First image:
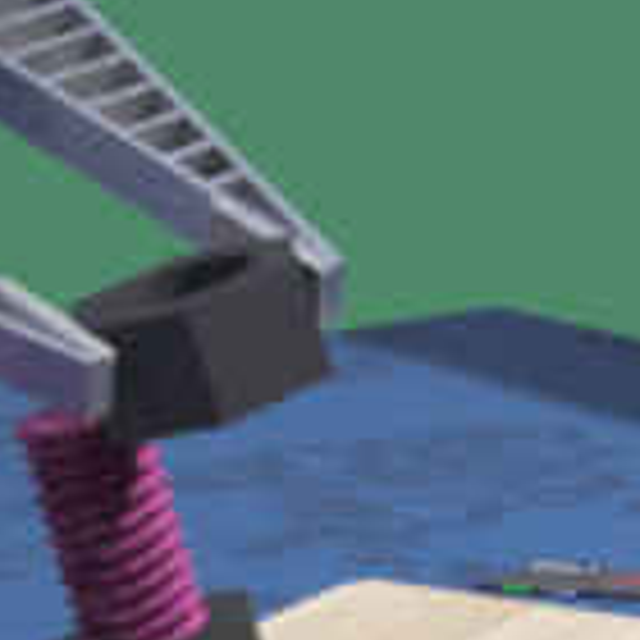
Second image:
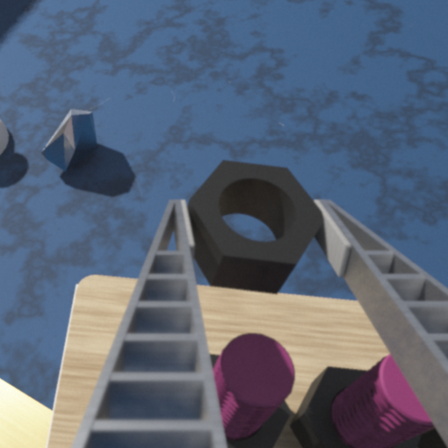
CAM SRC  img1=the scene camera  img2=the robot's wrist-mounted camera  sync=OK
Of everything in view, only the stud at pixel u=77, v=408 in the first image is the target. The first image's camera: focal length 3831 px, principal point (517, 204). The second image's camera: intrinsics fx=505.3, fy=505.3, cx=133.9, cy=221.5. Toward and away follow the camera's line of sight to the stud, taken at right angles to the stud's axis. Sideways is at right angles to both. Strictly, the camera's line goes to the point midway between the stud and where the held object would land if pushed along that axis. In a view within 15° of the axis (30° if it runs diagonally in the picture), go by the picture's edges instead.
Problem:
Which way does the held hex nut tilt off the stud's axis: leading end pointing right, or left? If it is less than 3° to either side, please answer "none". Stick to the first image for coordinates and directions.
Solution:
none

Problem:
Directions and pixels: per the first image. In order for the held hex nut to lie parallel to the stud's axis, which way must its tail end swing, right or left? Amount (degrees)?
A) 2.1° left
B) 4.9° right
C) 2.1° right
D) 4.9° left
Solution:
C

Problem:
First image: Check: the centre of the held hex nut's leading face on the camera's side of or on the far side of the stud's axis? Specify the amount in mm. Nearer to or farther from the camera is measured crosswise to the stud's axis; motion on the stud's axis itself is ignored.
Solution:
31 mm to the camera's side
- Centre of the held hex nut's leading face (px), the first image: (220, 396)
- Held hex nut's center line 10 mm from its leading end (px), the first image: (198, 329)
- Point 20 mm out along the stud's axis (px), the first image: (38, 278)
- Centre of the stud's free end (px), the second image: (258, 367)
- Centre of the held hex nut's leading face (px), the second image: (242, 242)
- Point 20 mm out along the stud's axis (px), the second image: (278, 337)
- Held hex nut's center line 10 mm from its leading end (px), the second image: (250, 223)
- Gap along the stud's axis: 2 mm
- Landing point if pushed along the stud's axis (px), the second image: (240, 246)
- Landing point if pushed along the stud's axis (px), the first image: (224, 410)
